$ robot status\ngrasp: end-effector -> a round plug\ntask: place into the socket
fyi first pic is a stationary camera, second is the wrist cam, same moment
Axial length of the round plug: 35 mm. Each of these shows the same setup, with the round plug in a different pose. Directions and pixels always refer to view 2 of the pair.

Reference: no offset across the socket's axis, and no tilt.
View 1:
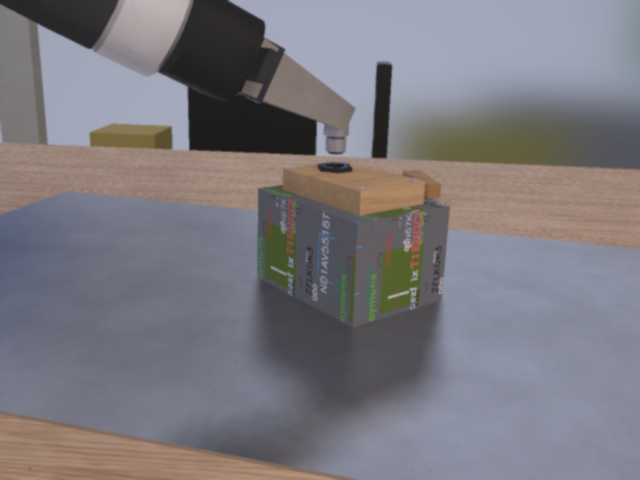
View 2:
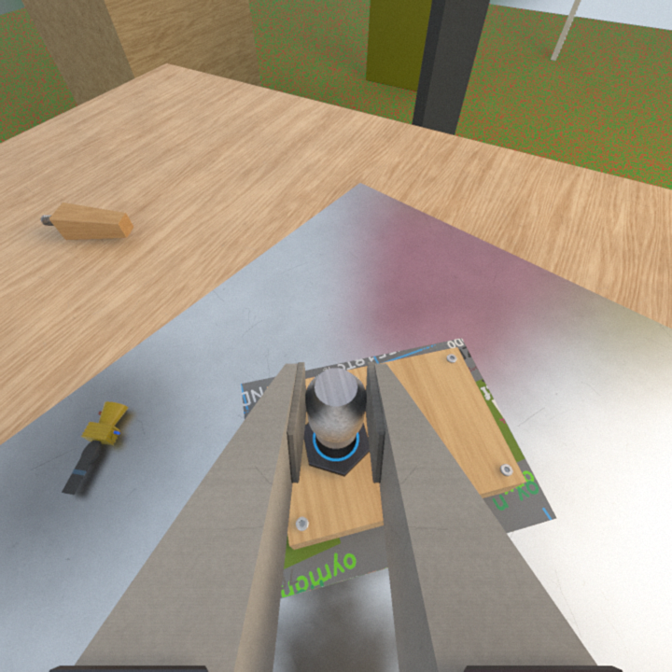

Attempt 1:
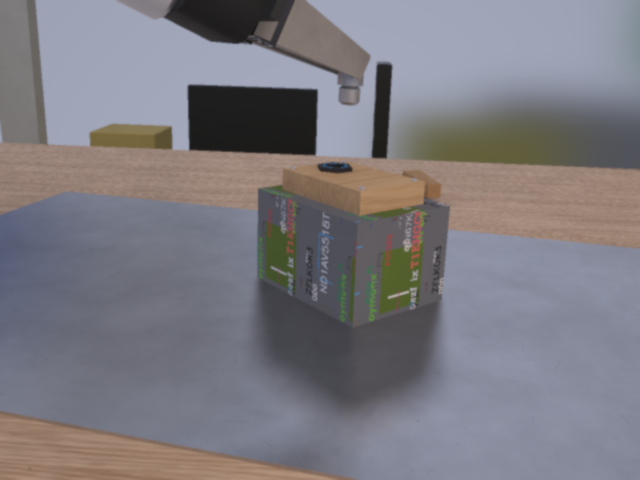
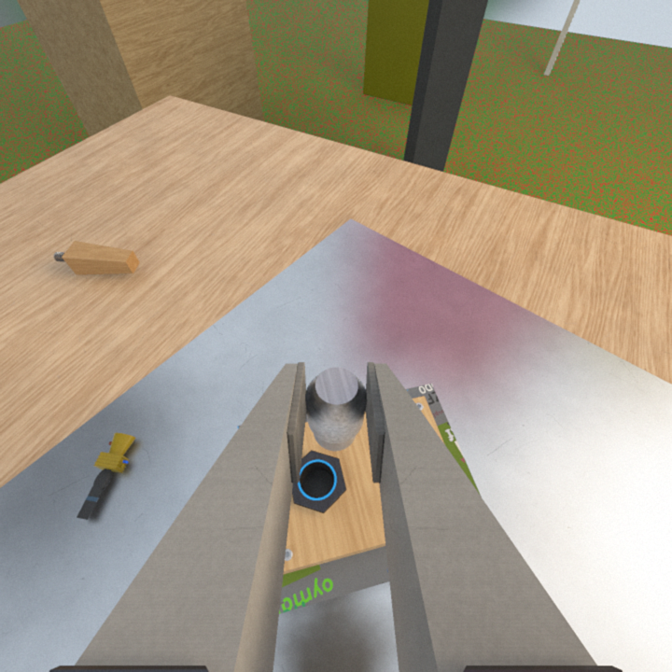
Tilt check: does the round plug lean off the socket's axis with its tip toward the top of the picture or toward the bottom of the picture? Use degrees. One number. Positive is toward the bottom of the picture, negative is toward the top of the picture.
+2

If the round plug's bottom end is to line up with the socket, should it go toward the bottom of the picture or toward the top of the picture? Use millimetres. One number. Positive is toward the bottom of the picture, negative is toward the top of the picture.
+5.3

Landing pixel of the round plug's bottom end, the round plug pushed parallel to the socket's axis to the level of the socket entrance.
(334, 467)

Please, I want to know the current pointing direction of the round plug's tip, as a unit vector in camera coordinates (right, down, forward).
[-0.02, 0.60, 0.80]

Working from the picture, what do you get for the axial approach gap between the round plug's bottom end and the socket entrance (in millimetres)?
46.5 mm
